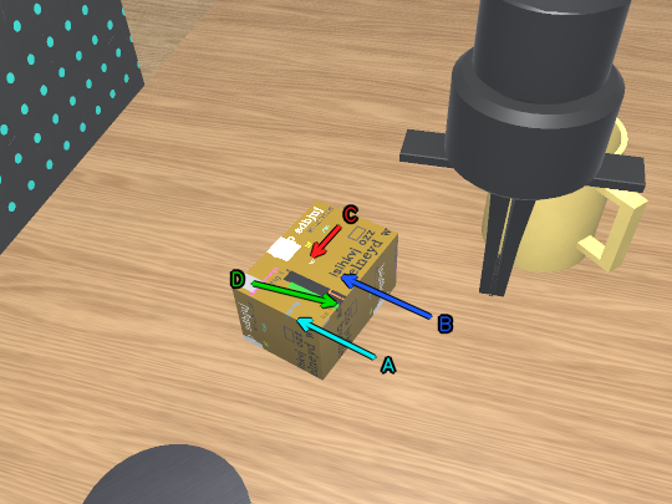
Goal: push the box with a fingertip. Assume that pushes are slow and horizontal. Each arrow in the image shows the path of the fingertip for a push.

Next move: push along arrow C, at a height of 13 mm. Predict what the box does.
It slides, and turns counterclockwise by about 15° (seen from above).
